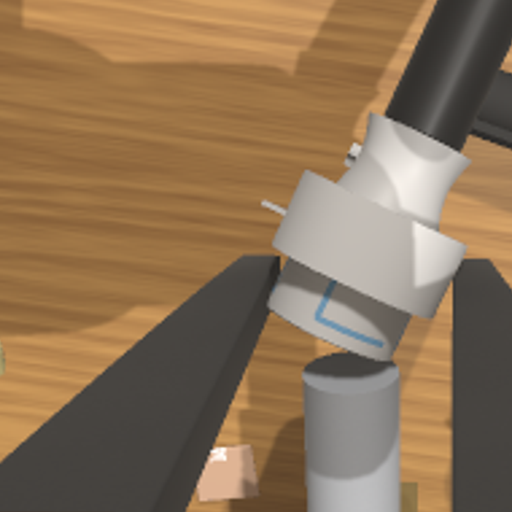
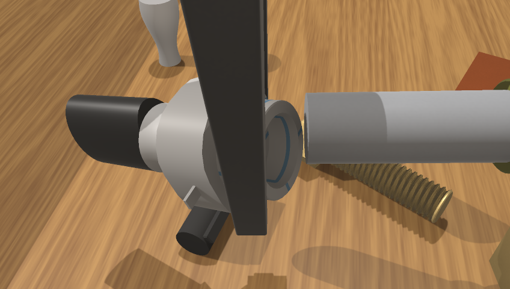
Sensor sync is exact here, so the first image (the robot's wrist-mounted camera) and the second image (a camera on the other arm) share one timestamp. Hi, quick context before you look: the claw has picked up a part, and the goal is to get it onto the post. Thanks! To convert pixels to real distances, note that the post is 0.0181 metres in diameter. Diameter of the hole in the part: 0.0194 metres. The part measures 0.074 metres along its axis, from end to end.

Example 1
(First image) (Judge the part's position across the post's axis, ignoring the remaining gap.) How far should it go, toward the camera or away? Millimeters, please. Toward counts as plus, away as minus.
+4.0 mm
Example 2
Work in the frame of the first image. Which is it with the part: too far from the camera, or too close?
Too far from the camera, 4.0 mm.
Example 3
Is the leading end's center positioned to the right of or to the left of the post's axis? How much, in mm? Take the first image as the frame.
Left, 4.0 mm
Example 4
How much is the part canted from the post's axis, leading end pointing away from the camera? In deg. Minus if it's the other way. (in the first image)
-15
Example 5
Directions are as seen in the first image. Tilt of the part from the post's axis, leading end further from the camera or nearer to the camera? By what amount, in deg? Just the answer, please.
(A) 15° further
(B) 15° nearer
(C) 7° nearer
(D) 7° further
B
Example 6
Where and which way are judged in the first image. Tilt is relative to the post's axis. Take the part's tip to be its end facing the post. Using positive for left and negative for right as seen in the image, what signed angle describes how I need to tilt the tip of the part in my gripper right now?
-26°
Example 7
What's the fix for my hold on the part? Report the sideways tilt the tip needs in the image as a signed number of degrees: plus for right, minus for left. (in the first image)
26°
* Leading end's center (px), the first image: (328, 332)
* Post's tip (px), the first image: (351, 371)
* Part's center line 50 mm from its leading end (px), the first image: (442, 90)
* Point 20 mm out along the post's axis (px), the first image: (349, 271)
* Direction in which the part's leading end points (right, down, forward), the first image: [-0.43, 0.90, 0.04]
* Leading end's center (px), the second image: (281, 150)
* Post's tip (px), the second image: (306, 128)
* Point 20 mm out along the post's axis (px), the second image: (228, 129)
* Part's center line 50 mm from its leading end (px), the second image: (143, 135)
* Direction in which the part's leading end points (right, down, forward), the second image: [0.84, 0.09, -0.53]
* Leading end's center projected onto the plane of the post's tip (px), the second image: (306, 150)
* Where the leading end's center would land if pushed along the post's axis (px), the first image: (329, 363)
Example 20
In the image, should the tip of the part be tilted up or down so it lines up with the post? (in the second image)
up
